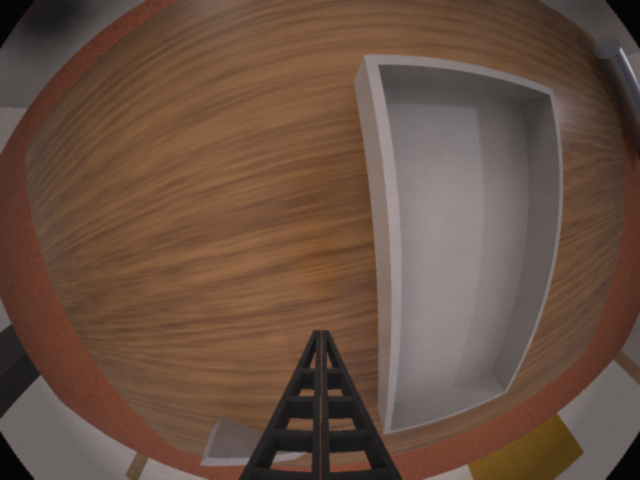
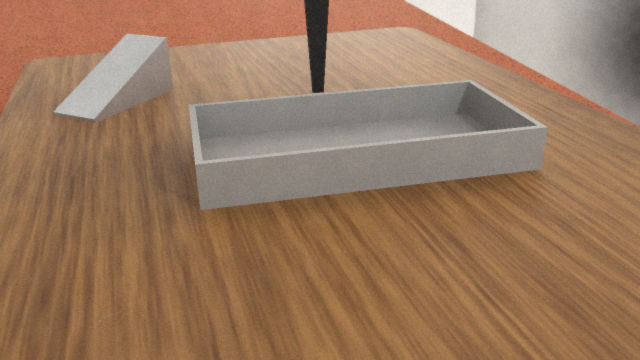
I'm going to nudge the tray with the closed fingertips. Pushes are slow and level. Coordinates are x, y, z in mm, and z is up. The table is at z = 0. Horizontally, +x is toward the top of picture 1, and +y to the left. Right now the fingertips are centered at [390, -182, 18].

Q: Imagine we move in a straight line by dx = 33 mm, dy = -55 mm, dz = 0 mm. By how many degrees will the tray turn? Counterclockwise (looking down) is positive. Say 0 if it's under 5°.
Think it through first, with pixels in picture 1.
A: The push goes from [321, 337] to [452, 265].
In picture 1, it goes mostly right.
The center of mass is at [471, 283]. Projected to the push's height, it's at [482, 293].
The push's line passes above the center of mass.
Pushing right, above the center of mass, turns it clockwise.
Answer: -16

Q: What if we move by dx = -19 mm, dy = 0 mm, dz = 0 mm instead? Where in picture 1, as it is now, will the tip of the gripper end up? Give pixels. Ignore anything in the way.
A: [321, 366]

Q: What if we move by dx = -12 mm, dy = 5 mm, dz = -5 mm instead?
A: [311, 349]

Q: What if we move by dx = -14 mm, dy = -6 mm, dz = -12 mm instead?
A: [333, 342]

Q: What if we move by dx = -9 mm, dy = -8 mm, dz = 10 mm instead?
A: [340, 368]

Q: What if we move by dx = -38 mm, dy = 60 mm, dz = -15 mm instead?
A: [223, 361]

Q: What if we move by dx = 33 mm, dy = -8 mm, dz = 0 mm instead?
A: [342, 268]
